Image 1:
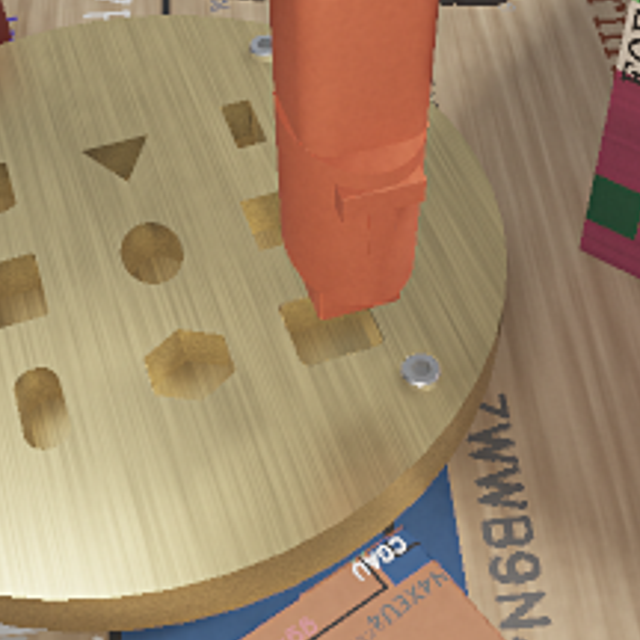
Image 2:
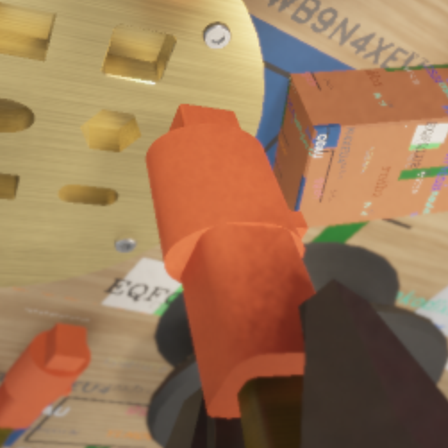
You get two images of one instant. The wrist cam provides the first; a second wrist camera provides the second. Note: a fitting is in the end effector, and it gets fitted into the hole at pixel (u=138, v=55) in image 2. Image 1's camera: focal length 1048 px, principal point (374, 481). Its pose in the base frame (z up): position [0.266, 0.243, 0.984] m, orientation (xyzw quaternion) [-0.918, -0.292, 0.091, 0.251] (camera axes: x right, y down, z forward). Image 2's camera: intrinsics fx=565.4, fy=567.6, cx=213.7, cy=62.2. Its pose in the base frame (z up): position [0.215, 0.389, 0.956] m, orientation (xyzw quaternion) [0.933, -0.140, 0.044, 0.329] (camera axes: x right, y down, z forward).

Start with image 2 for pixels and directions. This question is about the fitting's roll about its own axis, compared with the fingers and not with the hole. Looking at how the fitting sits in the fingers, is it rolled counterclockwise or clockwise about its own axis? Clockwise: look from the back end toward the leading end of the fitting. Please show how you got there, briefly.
Across its leading end, its midline runs from (170, 125) to (223, 132)
Square in the fingers, that would run from (175, 118) to (218, 139)
So it's rolled about 20° counterclockwise
Answer: counterclockwise
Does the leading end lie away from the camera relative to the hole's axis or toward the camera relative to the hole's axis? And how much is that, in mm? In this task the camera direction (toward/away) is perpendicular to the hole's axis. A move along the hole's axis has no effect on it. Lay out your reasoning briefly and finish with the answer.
Image 2: leading end at (197, 128), hole at (138, 55)
Image 1: leading end at (346, 280), hole at (330, 323)
Let g be the gap along the axis, d the offset away from image 2's camera, and s the offset to the right in image 2
s ≈ 9.0 mm
In image 2 it looks 14.8 mm out along the axis: 0.6 g + 0.8 d - 0.05 s = 14.8
In image 1 it looks 5.3 mm out along the axis: 0.64 g - 0.49 d - 0.59 s = 5.3
Solving: g = 19.8 mm, d = 4.2 mm
Answer: 4.2 mm away
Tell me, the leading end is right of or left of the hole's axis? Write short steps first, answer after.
Leading end at (197, 128), hole at (138, 55)
Gap along the axis ≈ 19.9 mm
Pushed straight in, it lands at (183, 64)
Its miss has a component of 42.9 px right
Scale that way ≈ 4.77 px/mm
Offset = 42.9 / 4.77 = 9.0 mm
Answer: right
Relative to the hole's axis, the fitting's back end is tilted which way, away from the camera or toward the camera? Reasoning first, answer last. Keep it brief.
If it were straight, the fitting would be seen about 45° from end-on
It's seen about 43° from end-on
Its back end leans 45 - 43 = 2° toward the camera, so its leading end points away from the camera
Answer: toward
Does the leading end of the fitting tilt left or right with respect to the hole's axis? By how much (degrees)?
3 degrees left
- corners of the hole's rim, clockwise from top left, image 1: (278, 304), (356, 282), (384, 342), (303, 366)
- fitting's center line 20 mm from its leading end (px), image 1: (348, 163)
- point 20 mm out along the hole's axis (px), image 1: (322, 227)
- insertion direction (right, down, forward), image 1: [0.02, 0.52, 0.86]
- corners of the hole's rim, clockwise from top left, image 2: (116, 24), (177, 37), (158, 84), (100, 73)
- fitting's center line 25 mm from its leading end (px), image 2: (230, 238)
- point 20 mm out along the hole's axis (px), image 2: (146, 121)
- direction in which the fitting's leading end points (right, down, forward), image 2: [-0.22, -0.57, 0.79]
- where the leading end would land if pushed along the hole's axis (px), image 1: (352, 372)
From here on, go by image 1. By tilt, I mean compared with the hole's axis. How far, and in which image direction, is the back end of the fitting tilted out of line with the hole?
3° to the right
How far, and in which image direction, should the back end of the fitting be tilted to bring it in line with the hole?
3° to the left
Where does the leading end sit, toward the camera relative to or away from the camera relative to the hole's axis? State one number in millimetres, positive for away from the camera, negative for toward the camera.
-9.6
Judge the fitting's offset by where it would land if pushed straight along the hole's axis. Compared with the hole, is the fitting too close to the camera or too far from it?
Too close
